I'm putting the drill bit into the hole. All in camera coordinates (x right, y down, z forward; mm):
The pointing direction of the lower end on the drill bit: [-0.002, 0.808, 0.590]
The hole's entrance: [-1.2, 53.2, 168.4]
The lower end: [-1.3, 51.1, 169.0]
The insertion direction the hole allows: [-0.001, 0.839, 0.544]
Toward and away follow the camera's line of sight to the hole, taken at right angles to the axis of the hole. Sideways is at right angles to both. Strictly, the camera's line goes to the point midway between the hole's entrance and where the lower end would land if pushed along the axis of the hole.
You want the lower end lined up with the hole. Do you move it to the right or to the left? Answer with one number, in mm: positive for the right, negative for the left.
0.0
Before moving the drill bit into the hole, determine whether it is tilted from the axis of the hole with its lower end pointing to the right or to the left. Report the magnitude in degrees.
0°
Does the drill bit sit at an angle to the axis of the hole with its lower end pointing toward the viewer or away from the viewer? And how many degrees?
away, 3°
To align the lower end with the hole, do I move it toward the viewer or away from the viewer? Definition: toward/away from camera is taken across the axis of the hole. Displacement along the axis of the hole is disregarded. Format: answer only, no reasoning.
toward
